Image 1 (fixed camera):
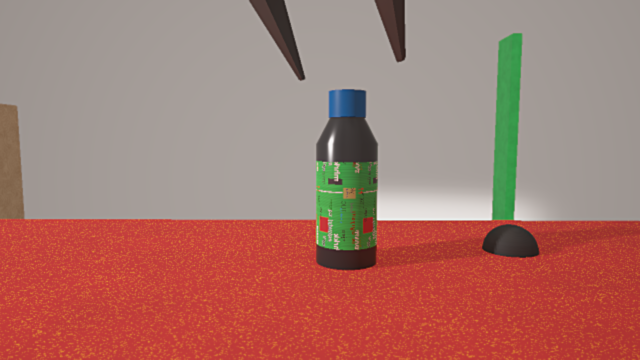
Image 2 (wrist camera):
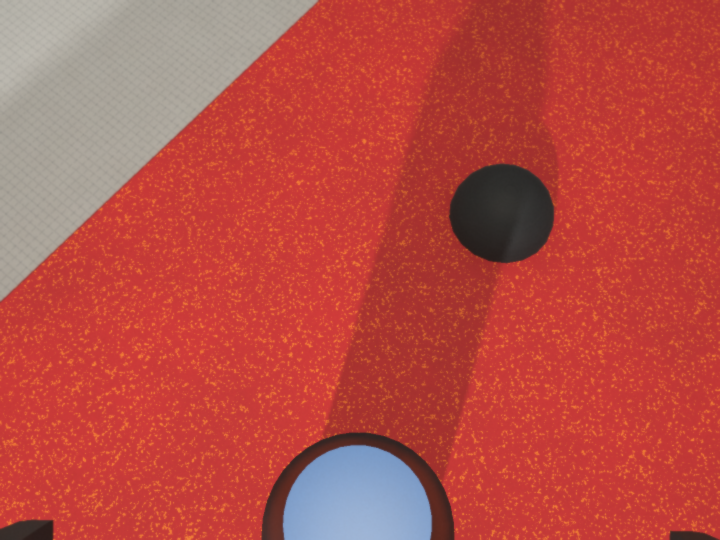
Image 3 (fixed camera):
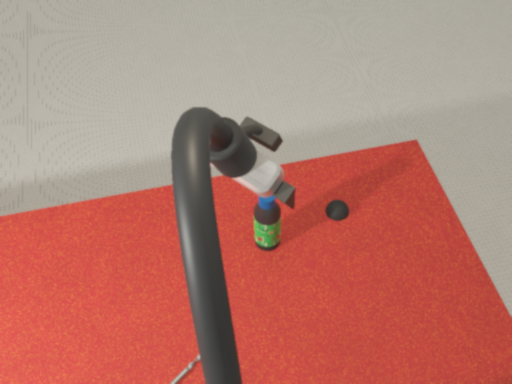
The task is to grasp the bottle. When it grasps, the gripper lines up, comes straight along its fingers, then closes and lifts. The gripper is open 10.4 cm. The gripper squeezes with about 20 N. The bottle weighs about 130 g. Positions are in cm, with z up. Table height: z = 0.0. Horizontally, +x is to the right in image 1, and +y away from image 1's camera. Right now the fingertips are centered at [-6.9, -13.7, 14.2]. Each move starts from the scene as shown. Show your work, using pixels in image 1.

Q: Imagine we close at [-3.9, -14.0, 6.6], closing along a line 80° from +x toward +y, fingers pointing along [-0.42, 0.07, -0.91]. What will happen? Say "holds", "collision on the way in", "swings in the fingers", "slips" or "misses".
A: Open fingertips: [383, 182] and [386, 170]
Their height above the table: 6.6 cm
Way in: clear.
Between the pads: nothing. They close 0.4 cm to the side of it.
Answer: misses

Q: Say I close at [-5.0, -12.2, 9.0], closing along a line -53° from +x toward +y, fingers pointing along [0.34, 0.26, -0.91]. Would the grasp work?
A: Open fingertips: [327, 142] and [421, 143]
Their height above the table: 9.0 cm
Way in: clear.
The fingers overlap it by 4.3 cm from their tips.
Width at the pads: 2.7 cm
Once gripped, the pads press on it head-on.
Weight: about 130 g
Center of mass: [346, 189]
The pads can hold that.
Answer: Yes.
